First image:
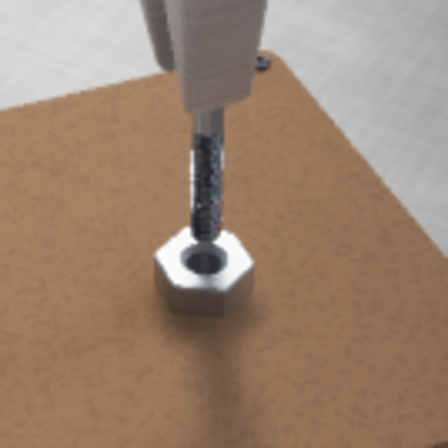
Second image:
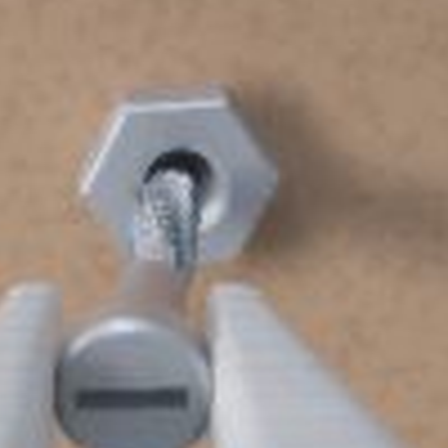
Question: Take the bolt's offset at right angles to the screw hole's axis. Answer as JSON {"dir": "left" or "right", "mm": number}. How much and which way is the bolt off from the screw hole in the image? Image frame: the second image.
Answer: {"dir": "left", "mm": 0.8}
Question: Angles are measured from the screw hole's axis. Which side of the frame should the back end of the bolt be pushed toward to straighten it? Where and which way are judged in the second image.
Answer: Right
